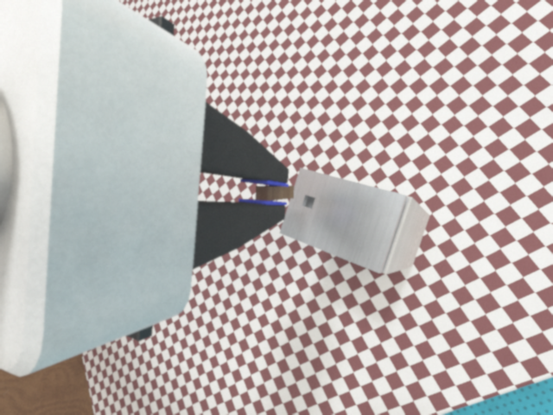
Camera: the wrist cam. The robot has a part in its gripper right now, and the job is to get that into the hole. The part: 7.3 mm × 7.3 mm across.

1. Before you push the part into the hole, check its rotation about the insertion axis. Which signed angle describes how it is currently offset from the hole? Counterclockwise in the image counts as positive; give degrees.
+11°

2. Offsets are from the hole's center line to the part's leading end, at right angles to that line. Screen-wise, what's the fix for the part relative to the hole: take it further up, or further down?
Take it further down on the screen.

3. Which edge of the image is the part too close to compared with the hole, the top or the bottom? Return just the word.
top

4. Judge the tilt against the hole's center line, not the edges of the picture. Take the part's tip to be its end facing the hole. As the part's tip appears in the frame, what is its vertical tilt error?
Tip tilted up

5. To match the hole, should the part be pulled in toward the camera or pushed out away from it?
Pulled in
